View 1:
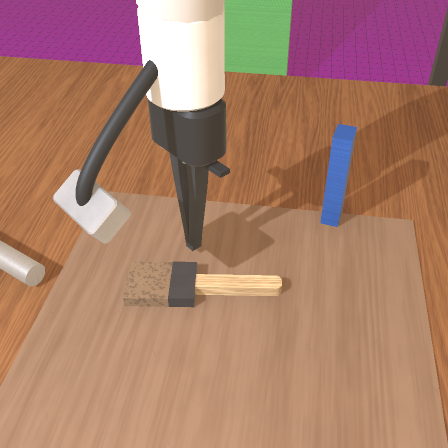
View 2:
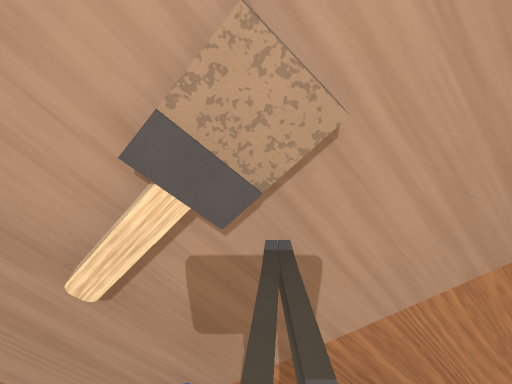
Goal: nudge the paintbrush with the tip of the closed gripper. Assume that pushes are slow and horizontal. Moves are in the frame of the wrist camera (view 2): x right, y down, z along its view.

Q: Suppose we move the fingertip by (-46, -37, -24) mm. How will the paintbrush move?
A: It slides along with almost no turn.

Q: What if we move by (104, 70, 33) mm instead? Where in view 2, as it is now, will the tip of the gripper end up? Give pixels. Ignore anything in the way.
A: (450, 358)

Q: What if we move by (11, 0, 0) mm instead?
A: (300, 249)
